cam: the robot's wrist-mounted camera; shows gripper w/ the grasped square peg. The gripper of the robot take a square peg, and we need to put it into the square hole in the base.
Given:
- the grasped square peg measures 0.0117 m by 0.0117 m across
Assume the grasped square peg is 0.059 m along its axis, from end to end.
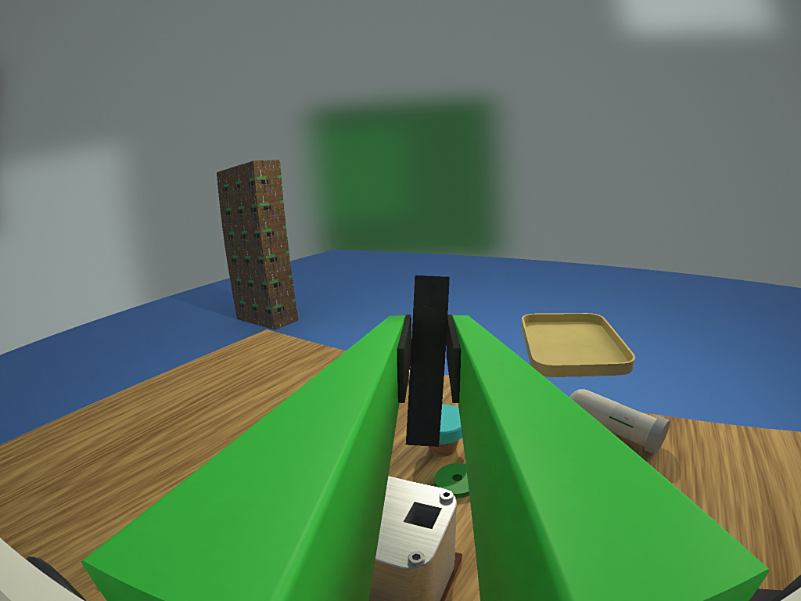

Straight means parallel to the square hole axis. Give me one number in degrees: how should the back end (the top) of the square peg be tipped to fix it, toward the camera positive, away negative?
+17°
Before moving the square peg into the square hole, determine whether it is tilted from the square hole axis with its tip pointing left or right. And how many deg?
left, 6 degrees
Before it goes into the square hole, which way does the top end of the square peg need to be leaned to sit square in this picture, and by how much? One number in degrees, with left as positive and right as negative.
6°
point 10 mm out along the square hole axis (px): (422, 499)
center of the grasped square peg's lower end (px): (422, 440)
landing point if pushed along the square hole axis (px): (425, 509)
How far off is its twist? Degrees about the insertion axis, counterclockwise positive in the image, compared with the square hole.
+19
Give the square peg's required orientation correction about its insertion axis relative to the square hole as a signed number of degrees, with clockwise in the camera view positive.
19°
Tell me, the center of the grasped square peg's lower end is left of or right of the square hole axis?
right
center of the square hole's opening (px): (422, 515)
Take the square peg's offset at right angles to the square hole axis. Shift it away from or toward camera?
Toward
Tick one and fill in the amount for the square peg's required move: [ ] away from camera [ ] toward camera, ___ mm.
Toward camera, 3.2 mm
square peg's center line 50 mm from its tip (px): (430, 303)
